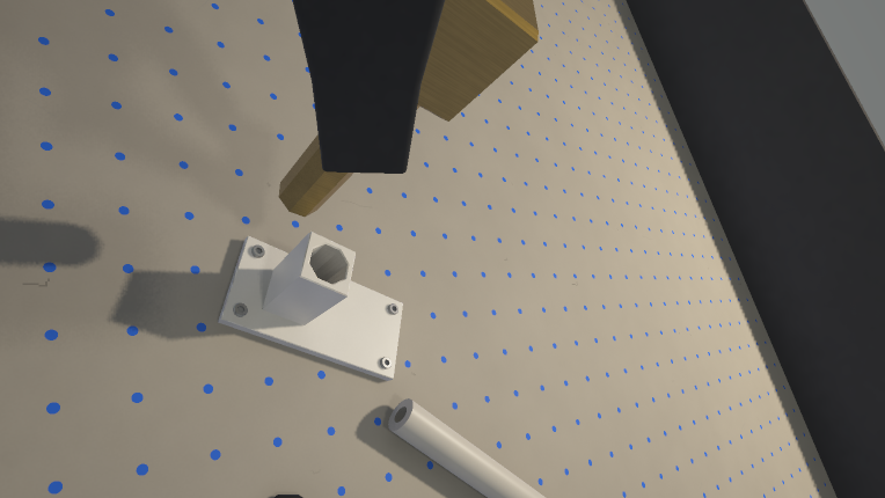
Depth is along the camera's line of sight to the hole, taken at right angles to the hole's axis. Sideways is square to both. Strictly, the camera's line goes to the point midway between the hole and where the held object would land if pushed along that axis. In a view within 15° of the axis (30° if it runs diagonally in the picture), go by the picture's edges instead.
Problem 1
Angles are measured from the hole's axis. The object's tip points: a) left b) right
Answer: a
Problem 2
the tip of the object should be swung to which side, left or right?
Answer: right
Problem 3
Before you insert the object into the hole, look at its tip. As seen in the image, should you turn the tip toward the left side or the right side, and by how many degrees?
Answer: The right side, 2 degrees
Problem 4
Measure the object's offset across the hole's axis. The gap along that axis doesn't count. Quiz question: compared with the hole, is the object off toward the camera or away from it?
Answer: Away from it
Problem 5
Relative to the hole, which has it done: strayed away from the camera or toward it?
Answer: away
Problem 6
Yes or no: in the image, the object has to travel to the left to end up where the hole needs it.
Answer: No
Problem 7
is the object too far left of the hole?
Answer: yes
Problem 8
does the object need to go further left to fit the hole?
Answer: no
